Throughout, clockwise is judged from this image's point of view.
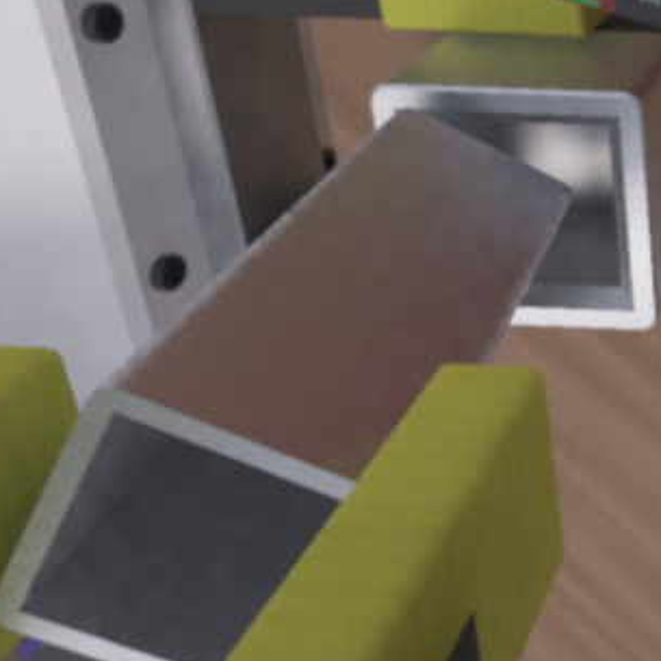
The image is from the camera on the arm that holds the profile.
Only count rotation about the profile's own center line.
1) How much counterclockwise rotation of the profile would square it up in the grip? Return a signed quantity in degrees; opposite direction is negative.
30
